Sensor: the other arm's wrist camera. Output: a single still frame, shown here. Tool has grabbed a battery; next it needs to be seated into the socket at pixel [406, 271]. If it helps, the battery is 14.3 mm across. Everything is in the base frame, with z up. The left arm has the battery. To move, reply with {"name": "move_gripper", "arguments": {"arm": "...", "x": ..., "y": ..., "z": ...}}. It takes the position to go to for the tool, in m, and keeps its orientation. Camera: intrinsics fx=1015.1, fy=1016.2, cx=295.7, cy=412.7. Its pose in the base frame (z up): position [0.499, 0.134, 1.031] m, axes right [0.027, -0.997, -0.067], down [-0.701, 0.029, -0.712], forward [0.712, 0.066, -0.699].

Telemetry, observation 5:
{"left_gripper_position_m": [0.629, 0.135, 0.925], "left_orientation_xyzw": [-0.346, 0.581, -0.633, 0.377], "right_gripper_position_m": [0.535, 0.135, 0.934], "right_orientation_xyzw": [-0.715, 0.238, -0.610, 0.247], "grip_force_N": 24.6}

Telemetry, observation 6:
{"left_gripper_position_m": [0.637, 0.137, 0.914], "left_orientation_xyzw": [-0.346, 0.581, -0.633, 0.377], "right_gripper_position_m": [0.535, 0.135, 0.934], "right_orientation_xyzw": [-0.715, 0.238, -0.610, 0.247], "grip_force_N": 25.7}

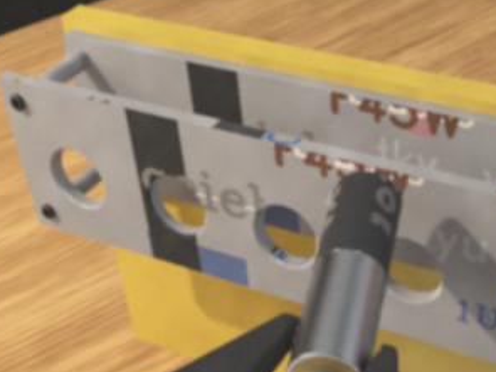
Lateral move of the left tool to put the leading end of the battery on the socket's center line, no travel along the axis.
{"name": "move_gripper", "arguments": {"arm": "left", "x": 0.635, "y": 0.133, "z": 0.892}}

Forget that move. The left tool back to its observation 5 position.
{"name": "move_gripper", "arguments": {"arm": "left", "x": 0.629, "y": 0.135, "z": 0.925}}

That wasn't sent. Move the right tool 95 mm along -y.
{"name": "move_gripper", "arguments": {"arm": "right", "x": 0.535, "y": 0.040, "z": 0.934}}
